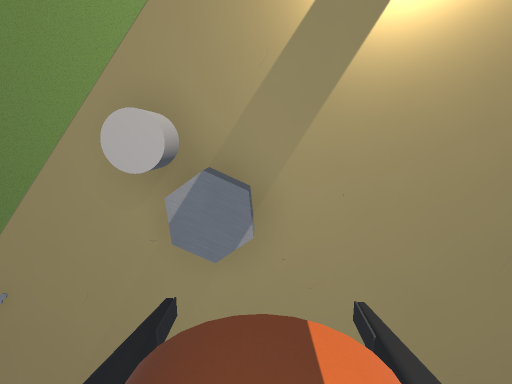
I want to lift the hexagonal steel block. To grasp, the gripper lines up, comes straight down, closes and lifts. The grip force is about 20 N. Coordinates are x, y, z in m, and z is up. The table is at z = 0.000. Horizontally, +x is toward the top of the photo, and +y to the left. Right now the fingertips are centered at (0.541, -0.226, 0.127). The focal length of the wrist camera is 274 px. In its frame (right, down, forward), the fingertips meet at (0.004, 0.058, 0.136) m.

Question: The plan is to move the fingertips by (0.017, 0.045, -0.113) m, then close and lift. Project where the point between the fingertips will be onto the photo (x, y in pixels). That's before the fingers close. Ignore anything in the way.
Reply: (215, 213)

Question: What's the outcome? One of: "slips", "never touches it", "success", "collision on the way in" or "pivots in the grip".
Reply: success

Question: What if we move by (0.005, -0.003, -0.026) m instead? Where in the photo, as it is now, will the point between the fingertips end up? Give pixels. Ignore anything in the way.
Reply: (269, 273)

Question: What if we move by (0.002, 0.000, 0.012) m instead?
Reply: (264, 320)

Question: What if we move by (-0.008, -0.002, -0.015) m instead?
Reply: (267, 304)

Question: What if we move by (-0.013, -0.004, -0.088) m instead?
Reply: (269, 258)

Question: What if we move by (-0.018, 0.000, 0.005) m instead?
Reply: (263, 347)

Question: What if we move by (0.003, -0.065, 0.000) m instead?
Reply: (396, 305)

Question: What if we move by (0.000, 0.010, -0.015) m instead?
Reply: (246, 291)

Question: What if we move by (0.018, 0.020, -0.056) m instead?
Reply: (235, 235)
